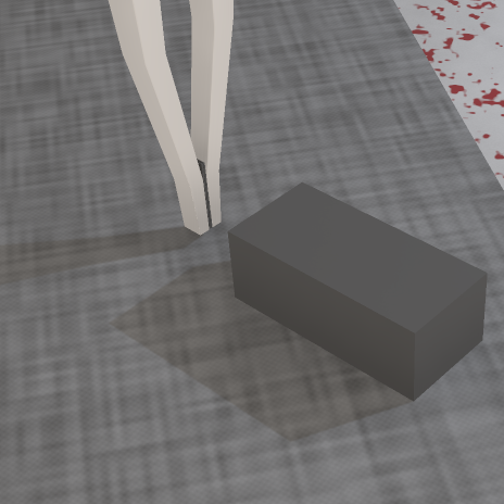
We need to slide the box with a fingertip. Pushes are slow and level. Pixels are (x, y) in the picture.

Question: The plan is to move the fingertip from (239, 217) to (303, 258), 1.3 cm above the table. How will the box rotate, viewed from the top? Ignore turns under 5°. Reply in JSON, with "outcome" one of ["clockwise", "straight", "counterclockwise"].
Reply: {"outcome": "straight"}
